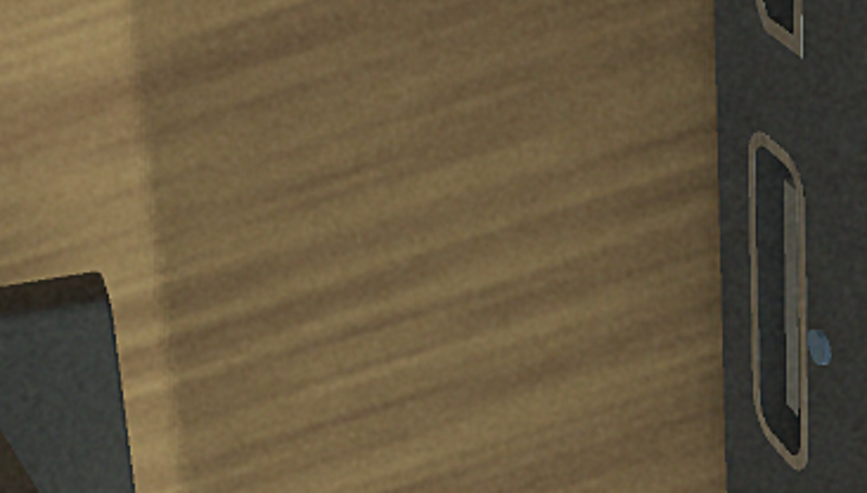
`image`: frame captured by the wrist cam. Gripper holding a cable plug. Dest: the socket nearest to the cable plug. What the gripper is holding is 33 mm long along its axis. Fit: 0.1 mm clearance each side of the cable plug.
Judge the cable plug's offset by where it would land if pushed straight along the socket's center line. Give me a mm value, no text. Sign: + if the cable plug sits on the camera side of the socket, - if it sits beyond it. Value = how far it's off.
2
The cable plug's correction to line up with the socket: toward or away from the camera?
Away
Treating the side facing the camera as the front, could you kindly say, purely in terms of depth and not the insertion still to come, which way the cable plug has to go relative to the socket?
Toward the back
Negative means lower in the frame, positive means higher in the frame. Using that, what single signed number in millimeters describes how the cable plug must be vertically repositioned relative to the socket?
+1 mm
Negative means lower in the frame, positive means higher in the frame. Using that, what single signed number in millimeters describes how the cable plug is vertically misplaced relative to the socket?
-1 mm
